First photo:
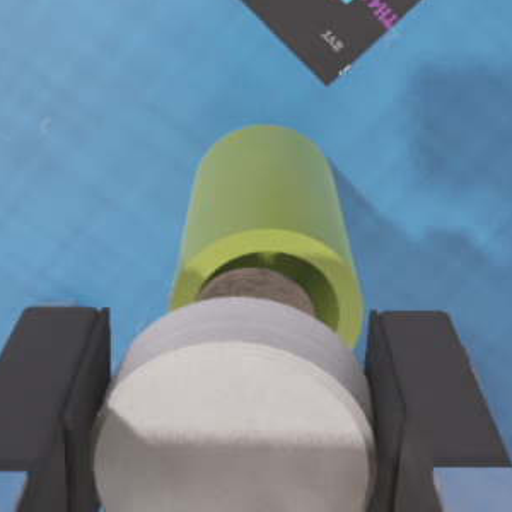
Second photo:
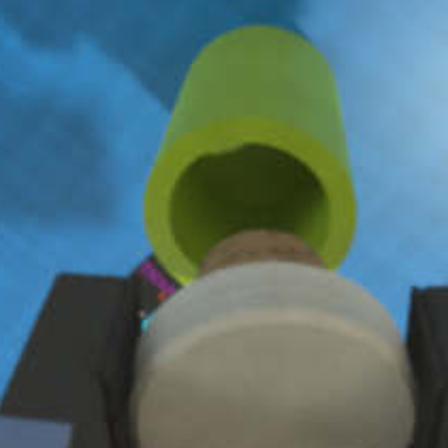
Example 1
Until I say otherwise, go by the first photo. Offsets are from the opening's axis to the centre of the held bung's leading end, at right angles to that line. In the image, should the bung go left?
No

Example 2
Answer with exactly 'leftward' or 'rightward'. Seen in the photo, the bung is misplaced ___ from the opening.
leftward

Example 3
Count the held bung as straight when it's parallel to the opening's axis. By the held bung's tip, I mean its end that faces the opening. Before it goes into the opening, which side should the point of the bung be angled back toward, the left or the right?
It should be angled back toward the left.

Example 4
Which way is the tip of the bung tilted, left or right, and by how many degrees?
Right, 4.2 degrees

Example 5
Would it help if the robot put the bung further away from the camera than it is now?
Yes
